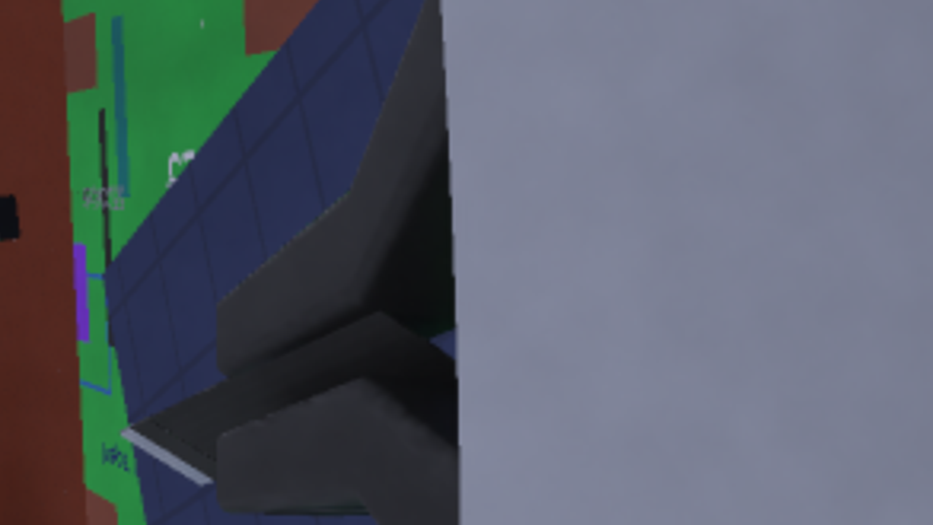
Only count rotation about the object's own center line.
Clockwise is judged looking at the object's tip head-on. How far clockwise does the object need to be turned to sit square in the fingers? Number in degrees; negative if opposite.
+29

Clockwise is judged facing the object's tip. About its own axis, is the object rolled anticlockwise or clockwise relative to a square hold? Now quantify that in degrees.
29 degrees anticlockwise

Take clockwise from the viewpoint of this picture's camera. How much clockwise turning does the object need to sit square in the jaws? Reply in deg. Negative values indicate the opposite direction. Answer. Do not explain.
-29
